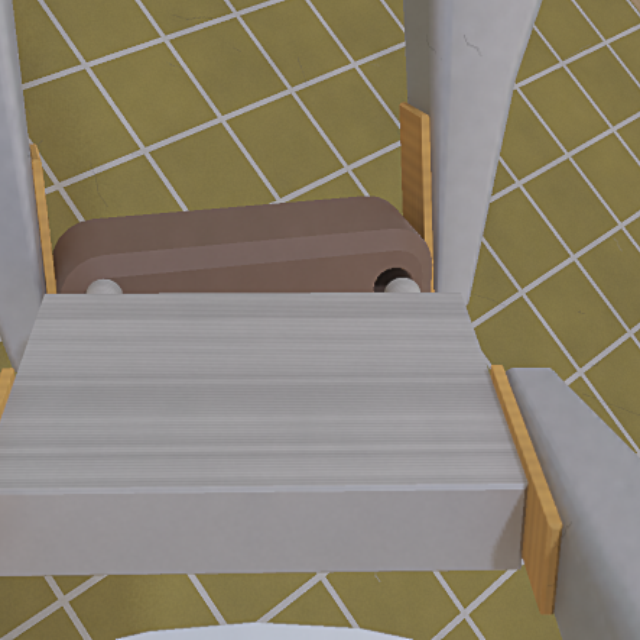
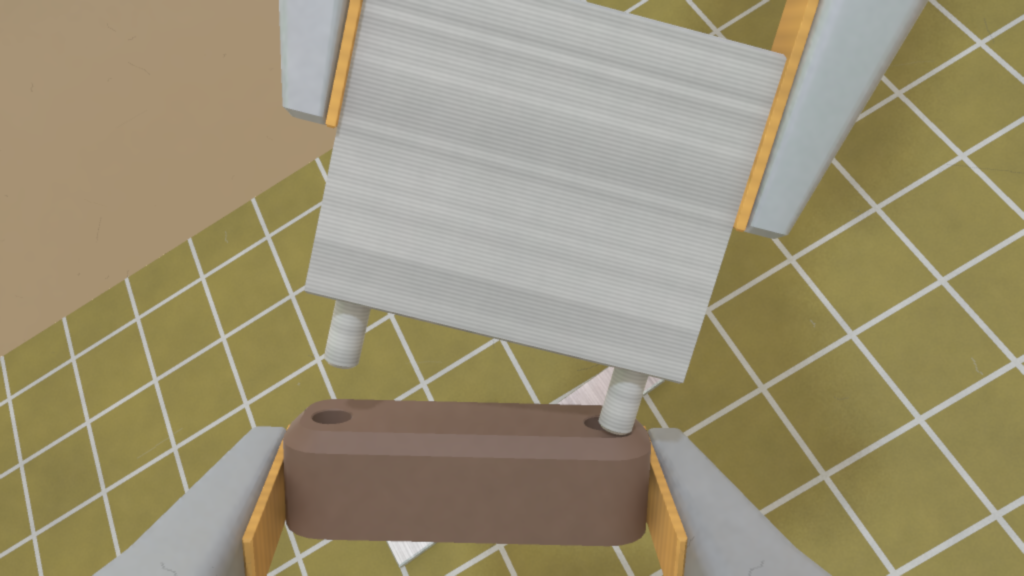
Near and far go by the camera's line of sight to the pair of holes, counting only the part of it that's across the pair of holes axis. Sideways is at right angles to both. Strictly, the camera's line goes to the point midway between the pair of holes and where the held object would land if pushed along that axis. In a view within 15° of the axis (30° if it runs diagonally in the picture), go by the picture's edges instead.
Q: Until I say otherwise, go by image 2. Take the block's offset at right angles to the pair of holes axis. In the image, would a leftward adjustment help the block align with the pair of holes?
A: Yes

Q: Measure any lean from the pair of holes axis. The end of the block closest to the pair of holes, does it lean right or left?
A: It leans left.

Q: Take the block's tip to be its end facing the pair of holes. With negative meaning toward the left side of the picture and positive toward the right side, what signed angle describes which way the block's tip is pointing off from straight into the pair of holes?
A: -13°

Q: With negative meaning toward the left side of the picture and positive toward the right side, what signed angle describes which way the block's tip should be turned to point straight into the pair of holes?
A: +13°

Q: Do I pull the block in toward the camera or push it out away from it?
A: Push it out away from the camera, 3.8 mm.

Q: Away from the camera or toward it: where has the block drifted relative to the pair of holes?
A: Toward it
